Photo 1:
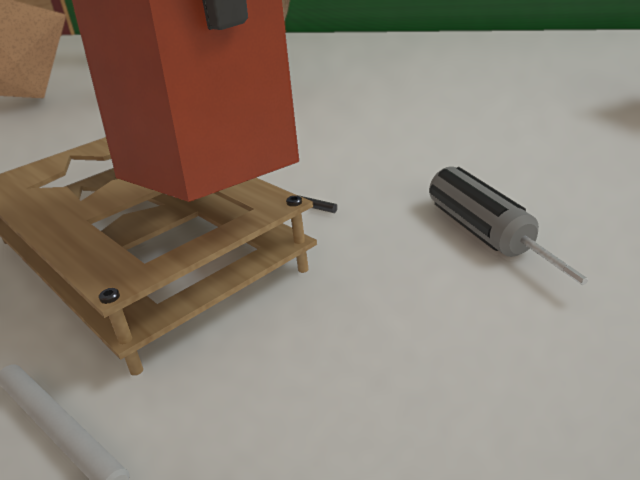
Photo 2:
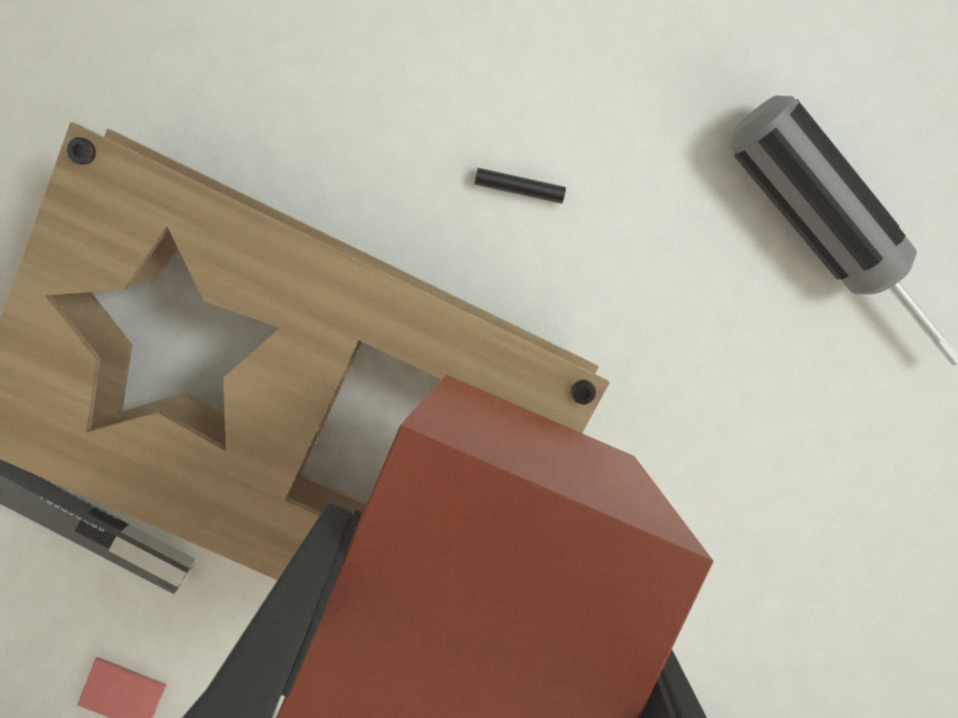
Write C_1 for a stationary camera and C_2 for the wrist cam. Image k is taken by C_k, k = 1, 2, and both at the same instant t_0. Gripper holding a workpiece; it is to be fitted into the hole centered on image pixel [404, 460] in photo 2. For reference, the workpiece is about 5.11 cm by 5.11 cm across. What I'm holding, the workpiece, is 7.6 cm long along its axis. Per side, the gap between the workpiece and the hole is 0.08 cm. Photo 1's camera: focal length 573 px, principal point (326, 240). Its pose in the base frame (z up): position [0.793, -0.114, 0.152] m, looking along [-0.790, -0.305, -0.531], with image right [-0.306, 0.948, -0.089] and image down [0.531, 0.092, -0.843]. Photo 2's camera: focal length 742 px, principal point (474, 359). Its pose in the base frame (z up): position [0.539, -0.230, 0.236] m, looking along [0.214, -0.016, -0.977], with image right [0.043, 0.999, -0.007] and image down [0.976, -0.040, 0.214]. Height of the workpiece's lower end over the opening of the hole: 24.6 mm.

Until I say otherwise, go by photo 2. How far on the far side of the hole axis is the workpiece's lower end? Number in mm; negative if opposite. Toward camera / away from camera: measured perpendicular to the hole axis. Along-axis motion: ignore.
+0.2
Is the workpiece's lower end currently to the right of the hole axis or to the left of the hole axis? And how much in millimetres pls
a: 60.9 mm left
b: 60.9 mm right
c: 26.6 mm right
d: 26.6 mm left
c
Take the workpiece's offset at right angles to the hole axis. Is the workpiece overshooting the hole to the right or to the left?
right
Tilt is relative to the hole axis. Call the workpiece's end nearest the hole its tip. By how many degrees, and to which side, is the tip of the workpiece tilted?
4° to the right
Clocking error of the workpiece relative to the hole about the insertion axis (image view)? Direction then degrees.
CCW 3 deg
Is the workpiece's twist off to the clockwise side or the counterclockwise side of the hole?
counterclockwise
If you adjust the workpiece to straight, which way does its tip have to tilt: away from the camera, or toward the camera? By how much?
Toward the camera, 7 degrees
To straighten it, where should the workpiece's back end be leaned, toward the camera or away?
It should be leaned away from the camera.
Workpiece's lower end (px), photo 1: (207, 170)
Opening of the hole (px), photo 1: (169, 214)
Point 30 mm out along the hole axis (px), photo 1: (152, 150)
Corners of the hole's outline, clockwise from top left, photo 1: (86, 220), (188, 176), (254, 208), (144, 263)
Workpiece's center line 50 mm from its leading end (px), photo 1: (183, 35)
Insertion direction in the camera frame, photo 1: [0.09, 0.84, 0.53]
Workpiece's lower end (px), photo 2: (499, 506)
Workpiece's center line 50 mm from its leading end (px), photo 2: (493, 580)
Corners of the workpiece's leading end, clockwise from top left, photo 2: (446, 374), (634, 455), (551, 635), (369, 554)
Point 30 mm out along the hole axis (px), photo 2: (392, 503)
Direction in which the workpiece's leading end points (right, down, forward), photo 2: [0.06, -0.08, 1.00]
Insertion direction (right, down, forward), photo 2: [0.01, -0.21, 0.98]
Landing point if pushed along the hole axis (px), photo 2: (497, 471)
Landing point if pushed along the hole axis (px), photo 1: (219, 224)
